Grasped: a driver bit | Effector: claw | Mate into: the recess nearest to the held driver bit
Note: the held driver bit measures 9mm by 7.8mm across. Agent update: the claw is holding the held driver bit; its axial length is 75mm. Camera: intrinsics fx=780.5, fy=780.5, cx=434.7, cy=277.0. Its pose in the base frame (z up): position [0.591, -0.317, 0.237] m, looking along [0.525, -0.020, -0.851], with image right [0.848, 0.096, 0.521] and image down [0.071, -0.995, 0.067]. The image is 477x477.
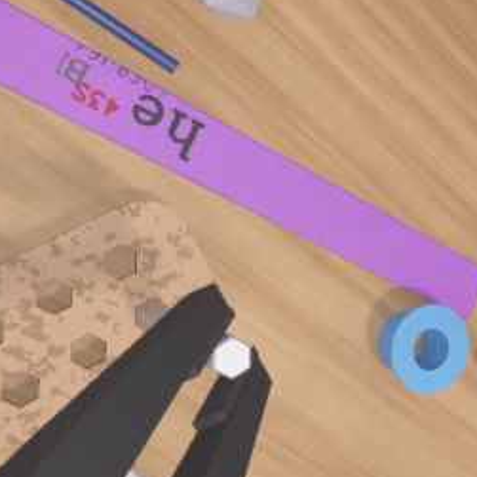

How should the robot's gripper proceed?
It's lined up and straight, so guide it straight in.
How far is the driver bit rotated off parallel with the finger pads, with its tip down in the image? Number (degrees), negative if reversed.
0
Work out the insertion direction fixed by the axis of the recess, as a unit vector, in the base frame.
[0.00, 0.00, -1.00]
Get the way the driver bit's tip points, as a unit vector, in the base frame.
[0.00, 0.00, -1.00]
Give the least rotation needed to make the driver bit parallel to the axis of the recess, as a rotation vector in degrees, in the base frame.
[0, 0, 0]
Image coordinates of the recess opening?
(152, 316)
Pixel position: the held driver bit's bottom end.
(151, 316)
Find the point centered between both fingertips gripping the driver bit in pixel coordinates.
(233, 335)
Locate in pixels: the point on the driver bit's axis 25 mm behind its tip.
(172, 327)
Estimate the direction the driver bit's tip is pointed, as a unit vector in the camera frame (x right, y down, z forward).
[-0.52, -0.07, 0.85]
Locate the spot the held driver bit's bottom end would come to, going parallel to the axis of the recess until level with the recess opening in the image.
(151, 316)
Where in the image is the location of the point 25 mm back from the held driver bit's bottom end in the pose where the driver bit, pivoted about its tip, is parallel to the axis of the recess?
(172, 327)
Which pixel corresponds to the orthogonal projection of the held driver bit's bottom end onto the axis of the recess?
(152, 316)
